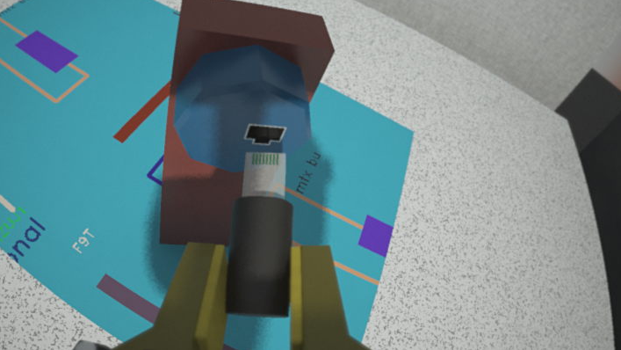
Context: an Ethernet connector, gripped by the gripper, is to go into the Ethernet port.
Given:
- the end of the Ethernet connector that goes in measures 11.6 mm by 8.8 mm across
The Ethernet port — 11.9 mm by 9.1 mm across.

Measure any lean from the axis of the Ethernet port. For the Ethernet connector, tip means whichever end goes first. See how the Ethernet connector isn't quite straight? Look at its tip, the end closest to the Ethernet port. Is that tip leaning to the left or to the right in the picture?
Right
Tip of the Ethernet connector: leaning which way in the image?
Right
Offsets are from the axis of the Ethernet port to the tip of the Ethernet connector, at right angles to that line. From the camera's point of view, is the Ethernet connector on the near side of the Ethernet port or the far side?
The near side.
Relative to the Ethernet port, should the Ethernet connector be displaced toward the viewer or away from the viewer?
Away from the viewer
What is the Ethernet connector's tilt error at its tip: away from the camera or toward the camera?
The tip is off by 8.3° toward the camera.
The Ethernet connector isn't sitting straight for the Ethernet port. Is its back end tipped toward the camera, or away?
Away
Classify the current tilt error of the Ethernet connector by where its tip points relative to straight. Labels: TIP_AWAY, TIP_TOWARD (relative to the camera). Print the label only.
TIP_TOWARD
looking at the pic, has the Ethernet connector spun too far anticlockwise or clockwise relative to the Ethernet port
anticlockwise
